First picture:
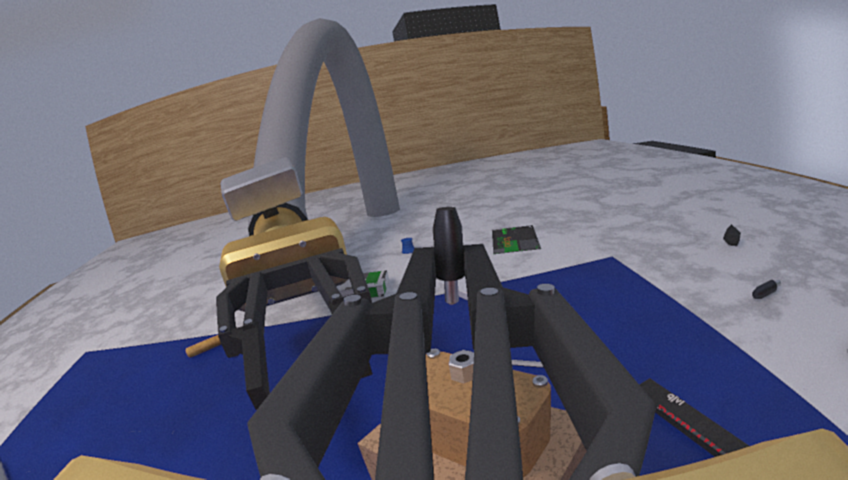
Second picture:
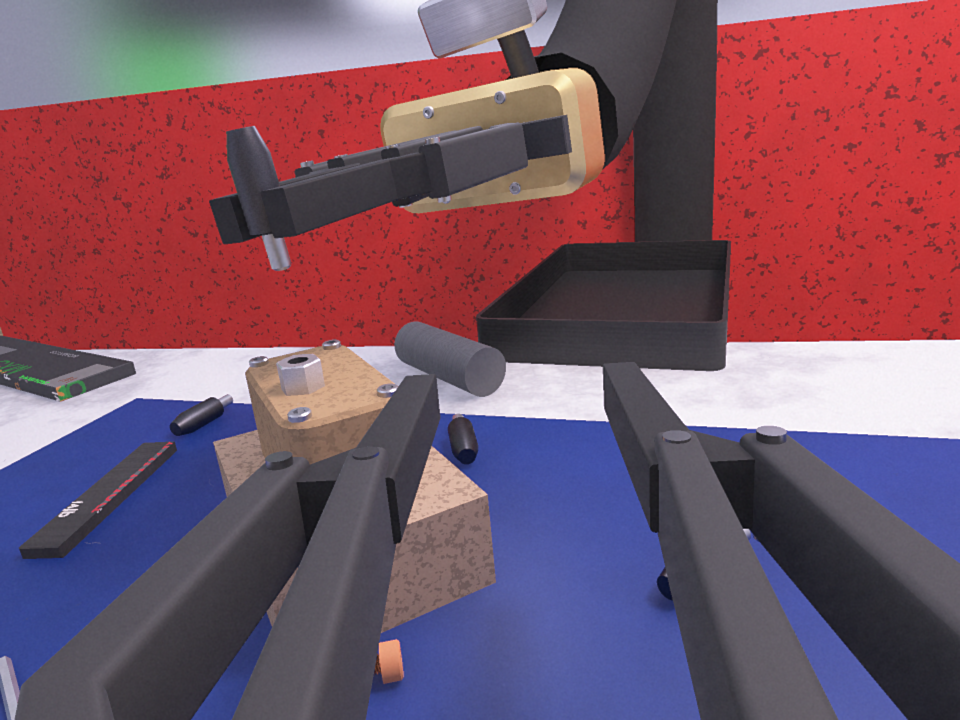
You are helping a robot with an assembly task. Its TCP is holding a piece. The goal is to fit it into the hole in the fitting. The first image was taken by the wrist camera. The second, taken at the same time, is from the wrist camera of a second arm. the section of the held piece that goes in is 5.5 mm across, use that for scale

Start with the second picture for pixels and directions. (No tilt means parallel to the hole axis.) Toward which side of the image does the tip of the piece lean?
Right
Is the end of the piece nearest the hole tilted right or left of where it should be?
right
